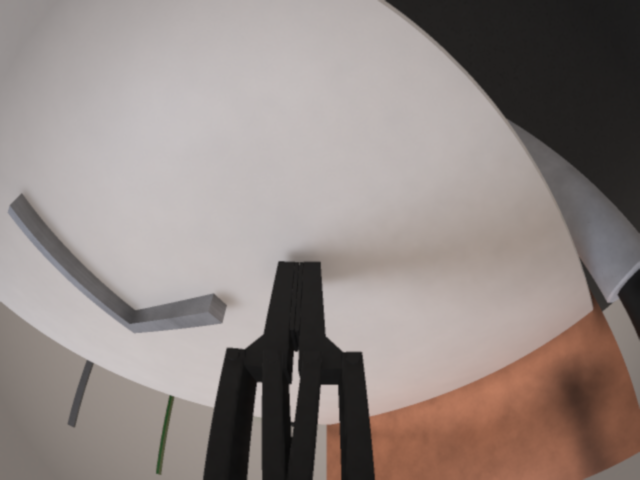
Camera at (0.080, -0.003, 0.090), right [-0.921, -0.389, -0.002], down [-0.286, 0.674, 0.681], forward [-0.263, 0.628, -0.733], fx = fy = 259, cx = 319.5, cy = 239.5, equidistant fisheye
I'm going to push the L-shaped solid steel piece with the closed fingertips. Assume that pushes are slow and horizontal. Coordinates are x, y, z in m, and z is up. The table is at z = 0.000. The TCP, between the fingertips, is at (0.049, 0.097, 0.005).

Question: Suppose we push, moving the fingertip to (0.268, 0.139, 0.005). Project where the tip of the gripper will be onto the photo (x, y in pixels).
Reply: (21, 220)

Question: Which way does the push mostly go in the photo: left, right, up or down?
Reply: left

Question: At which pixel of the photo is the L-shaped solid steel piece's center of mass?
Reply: (109, 290)

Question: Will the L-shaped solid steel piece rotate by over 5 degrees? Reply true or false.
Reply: true
